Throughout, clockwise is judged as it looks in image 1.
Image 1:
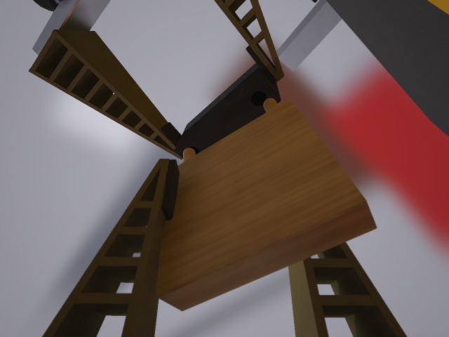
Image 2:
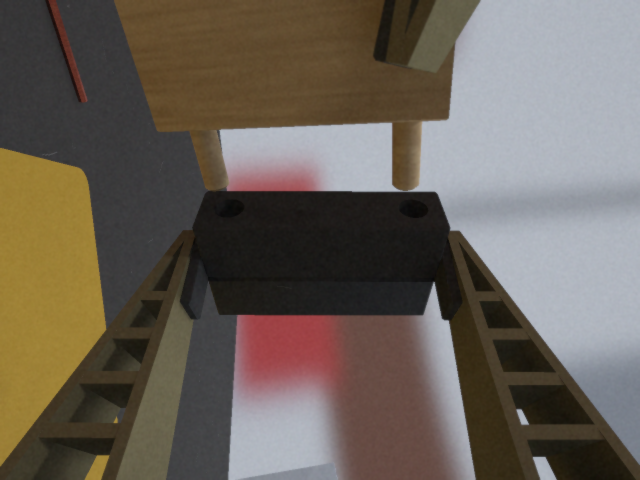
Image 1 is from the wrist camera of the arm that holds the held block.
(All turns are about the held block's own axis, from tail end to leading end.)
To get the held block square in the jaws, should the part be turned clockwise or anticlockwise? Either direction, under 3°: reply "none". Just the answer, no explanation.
Clockwise
